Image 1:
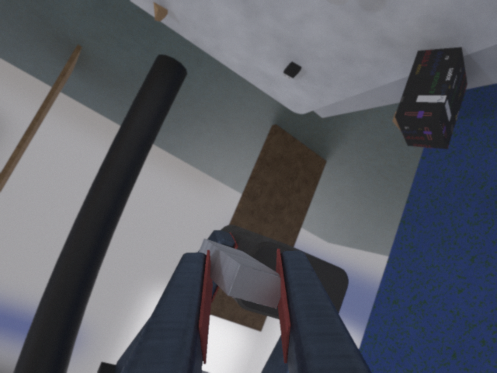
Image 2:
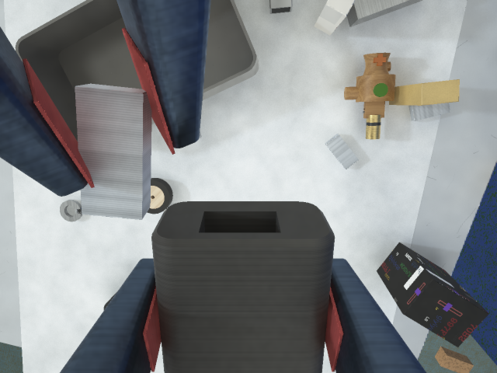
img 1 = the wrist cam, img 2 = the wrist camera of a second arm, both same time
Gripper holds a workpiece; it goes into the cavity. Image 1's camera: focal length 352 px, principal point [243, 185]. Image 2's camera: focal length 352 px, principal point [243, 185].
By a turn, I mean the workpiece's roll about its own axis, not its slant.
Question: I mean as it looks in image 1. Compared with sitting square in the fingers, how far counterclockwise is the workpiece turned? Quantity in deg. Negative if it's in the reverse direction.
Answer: -24

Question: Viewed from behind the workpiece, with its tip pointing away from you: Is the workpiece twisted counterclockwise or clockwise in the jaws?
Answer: clockwise

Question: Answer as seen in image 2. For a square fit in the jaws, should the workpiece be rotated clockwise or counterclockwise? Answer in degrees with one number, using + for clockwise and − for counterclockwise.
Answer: -24

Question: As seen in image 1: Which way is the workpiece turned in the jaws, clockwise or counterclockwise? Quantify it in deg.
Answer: clockwise, 24°
